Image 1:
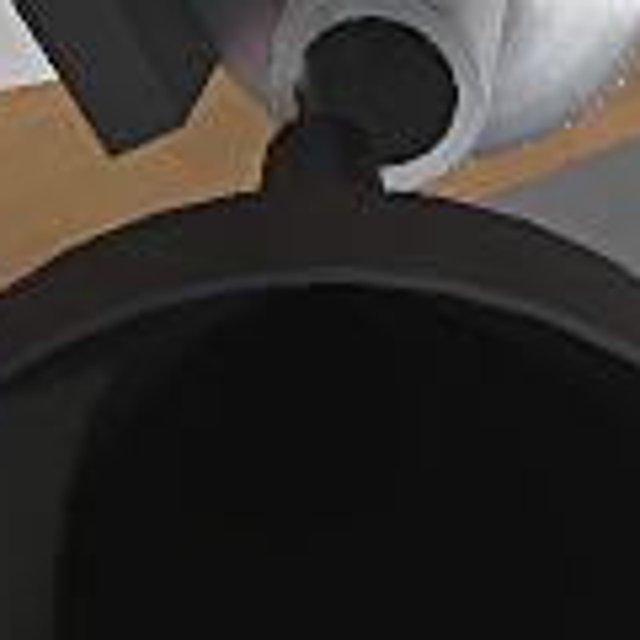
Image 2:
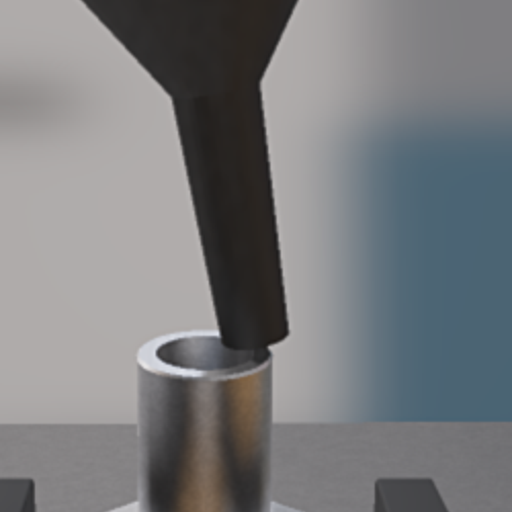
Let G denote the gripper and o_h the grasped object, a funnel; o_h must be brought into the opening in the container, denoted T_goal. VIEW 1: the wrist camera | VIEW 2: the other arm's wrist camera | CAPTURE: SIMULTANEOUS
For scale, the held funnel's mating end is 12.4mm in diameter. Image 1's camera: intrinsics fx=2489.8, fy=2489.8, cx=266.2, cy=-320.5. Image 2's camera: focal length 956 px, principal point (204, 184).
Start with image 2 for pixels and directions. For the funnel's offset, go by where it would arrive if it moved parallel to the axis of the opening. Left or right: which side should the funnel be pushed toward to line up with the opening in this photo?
left
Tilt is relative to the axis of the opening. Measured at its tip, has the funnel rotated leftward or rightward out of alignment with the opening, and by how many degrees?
Rightward, 9°
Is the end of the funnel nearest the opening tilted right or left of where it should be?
right
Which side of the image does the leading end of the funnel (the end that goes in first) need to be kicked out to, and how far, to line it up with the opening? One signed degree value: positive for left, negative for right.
9°
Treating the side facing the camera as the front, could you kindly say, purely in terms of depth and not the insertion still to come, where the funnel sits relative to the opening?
Behind it
